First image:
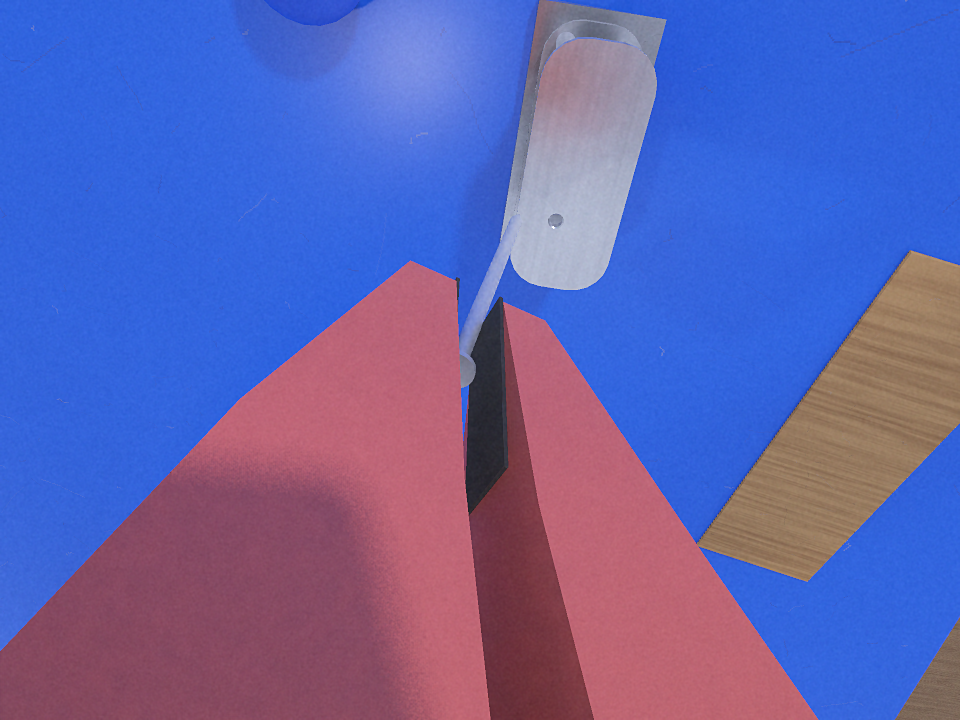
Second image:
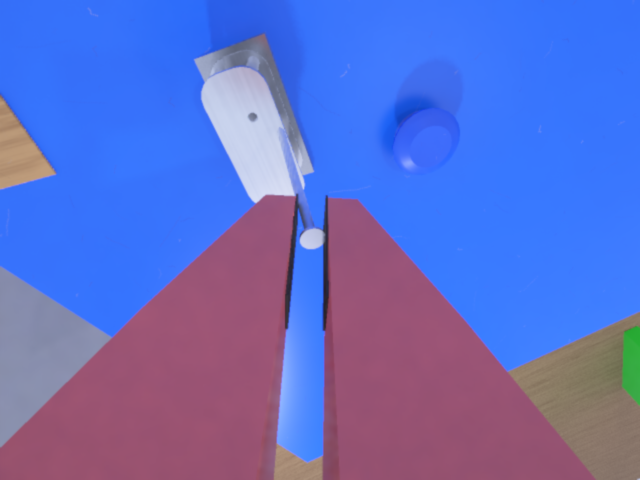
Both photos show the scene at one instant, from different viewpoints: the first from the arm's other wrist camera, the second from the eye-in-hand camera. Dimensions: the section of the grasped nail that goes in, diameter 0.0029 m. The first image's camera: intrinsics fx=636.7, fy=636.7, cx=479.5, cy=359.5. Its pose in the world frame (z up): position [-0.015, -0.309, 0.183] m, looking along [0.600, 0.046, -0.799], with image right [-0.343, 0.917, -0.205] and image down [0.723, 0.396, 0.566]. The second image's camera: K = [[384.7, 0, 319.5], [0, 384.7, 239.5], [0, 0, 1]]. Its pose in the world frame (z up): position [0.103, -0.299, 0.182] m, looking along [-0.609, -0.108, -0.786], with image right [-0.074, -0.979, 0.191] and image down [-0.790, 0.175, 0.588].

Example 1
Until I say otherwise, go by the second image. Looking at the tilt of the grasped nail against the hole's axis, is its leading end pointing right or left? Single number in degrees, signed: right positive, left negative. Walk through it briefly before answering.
Leading end at [279, 127]
50 mm back along its center line: [300, 197]
If it were straight, that would be at [278, 197]
The difference has a component of 21.8 px right
At about 3.52 px/mm, that's 21.8 / 3.52 = 6.2 mm
Its rear end leans asin(6.2 / 50) = 7° that way, so its leading end points left
Final answer: -7
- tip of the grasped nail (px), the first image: [518, 214]
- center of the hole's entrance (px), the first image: [555, 221]
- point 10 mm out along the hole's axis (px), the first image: [556, 238]
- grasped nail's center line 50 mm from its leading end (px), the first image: [478, 311]
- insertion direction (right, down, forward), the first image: [0.08, -0.59, 0.80]
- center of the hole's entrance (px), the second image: [252, 117]
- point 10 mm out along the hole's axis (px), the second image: [251, 127]
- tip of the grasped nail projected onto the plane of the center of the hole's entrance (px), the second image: [279, 118]
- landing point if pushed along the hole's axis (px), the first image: [520, 200]
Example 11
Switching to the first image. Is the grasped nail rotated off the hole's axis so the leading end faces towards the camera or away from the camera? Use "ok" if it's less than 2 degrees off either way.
away
